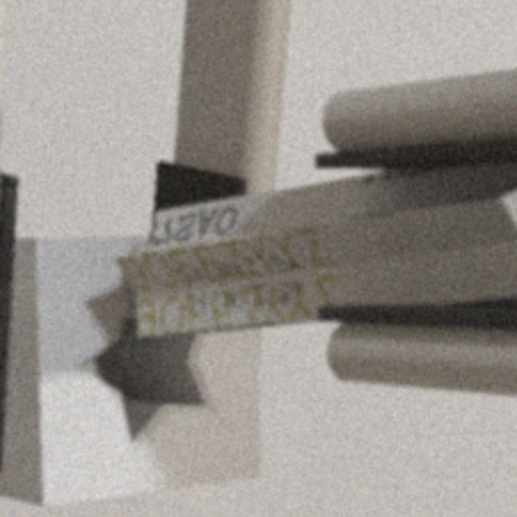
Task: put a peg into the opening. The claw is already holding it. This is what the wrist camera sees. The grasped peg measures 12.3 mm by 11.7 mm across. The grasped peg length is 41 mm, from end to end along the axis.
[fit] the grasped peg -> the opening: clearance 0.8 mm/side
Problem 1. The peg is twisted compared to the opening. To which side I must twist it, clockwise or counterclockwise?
Counterclockwise
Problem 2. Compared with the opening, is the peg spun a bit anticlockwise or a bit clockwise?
clockwise
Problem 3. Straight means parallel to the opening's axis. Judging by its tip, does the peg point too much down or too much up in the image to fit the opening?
down
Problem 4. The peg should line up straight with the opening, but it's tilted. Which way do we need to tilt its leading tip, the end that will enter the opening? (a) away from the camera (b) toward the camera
a
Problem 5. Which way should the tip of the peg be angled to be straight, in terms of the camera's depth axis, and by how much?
Away from the camera, 11.1°
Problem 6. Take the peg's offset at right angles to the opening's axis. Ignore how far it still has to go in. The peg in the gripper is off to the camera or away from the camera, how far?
To the camera, 3.6 mm.
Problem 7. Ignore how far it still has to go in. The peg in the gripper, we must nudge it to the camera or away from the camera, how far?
Away from the camera, 3.6 mm.
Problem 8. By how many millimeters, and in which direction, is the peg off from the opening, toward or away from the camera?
3.6 mm toward the camera
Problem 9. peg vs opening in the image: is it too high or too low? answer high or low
high
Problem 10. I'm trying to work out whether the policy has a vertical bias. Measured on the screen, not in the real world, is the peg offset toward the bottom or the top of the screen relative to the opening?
Top
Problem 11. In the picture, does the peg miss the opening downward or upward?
It misses upward in the picture.
